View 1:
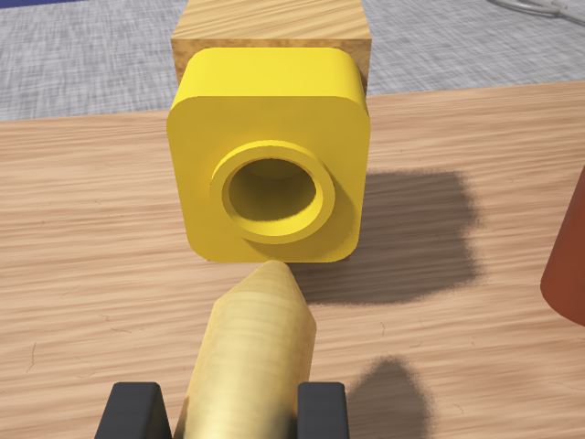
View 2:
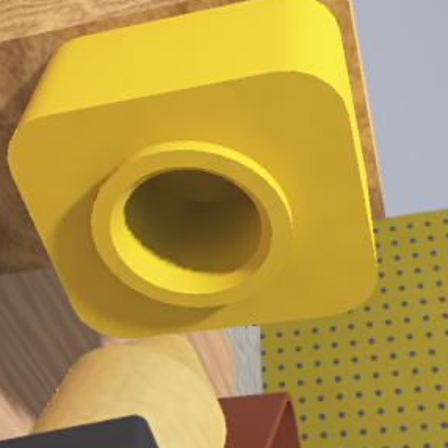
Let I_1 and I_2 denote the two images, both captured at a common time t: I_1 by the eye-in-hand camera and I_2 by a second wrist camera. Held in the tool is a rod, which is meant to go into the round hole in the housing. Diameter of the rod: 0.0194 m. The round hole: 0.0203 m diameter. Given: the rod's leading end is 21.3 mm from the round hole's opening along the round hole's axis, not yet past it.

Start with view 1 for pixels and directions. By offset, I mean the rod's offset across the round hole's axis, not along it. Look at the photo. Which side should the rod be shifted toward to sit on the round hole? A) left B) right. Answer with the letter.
A
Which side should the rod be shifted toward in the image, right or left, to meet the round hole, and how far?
Left, 2 mm
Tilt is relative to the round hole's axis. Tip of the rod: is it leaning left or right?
Right.
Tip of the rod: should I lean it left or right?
Left.
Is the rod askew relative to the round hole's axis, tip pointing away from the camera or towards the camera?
Towards
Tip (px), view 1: [276, 268]
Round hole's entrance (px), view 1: [272, 198]
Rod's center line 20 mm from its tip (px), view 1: [254, 363]
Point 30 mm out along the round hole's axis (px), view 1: [266, 301]
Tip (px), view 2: [174, 351]
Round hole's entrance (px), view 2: [190, 233]
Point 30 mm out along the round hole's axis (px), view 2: [165, 397]
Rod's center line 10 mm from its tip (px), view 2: [147, 405]
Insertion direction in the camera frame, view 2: [0.12, -0.59, 0.80]
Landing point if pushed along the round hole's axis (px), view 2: [190, 242]
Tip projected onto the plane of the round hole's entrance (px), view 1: [279, 200]
